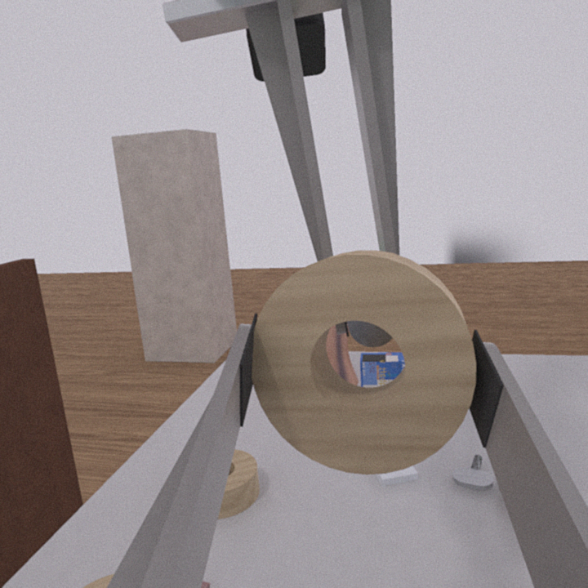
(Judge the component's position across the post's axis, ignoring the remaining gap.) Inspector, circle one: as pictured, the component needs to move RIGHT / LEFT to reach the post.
Right
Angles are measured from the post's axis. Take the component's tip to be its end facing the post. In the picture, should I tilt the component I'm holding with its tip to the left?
Yes
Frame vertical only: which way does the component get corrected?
Toward the top
